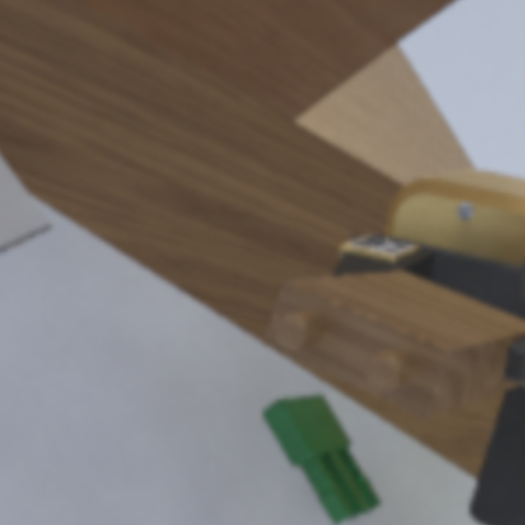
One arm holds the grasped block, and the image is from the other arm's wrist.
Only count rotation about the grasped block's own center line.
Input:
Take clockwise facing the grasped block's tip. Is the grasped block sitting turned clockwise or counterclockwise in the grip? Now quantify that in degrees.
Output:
8 degrees clockwise

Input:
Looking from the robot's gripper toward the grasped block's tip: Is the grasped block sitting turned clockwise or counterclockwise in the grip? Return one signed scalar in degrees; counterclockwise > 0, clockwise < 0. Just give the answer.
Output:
8

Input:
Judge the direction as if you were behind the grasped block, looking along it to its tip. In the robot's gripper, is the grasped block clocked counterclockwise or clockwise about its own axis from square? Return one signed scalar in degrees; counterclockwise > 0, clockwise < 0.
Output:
8

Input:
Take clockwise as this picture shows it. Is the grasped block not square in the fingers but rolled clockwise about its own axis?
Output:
Yes
